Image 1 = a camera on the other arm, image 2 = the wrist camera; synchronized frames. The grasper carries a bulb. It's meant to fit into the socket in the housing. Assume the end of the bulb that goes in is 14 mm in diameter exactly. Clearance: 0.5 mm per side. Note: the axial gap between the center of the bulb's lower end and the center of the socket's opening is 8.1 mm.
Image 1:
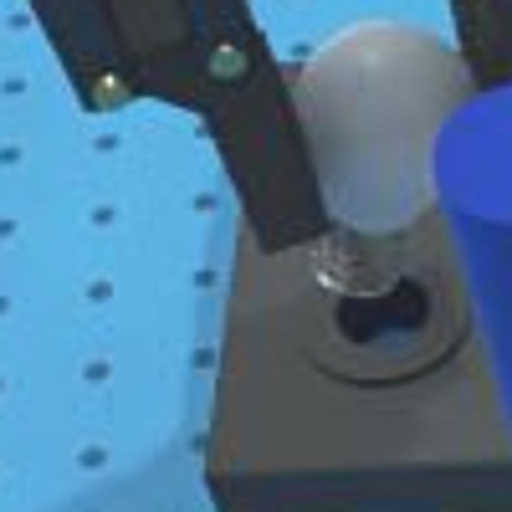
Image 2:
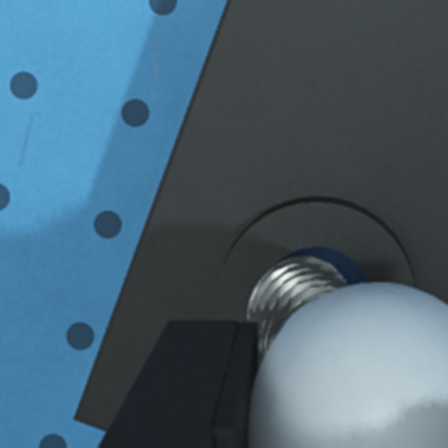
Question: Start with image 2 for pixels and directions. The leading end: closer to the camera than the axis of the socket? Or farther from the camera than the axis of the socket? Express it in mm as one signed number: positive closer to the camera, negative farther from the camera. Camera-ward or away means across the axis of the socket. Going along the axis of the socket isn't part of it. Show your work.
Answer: Image 2: leading end at (296, 307), socket at (316, 301)
Image 1: leading end at (356, 269), socket at (383, 310)
Let g be the gap along the axis, d the offset away from image 2's camera, and s the offset to the right in image 2
s ≈ -2.5 mm
In image 2 it looks 1.0 mm out along the axis: 0.4 g + 0.92 d + 0.02 s = 1.0
In image 1 it looks 7.2 mm out along the axis: 0.65 g - 0.75 d - 0.04 s = 7.2
Solving: g = 8.2 mm, d = -2.4 mm
Answer: 2.4
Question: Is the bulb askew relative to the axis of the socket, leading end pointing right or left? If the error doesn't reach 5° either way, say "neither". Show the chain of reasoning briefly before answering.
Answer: Leading end at (296, 307)
30 mm back along its center line: (375, 420)
If it were straight, that would be at (276, 433)
The difference has a component of 97.2 px right
At about 9.55 px/mm, that's 97.2 / 9.55 = 10.2 mm
Its tail end leans asin(10.2 / 30) = 20° that way, so its leading end points left
Answer: Left
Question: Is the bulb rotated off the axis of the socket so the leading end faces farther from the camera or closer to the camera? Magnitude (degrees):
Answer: Farther, 4°
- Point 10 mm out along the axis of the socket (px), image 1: (372, 269)
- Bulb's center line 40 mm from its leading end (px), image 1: (399, 65)
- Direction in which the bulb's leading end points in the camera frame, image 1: [-0.28, 0.67, 0.68]
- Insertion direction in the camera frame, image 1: [0.03, 0.59, 0.81]
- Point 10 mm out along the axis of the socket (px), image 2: (312, 335)
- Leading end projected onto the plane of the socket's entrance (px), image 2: (300, 281)
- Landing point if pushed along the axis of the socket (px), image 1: (365, 302)
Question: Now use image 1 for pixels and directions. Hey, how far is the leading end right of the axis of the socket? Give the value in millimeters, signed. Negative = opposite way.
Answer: -2.4
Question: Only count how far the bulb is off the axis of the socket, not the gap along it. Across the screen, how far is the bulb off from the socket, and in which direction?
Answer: 2.4 mm to the left
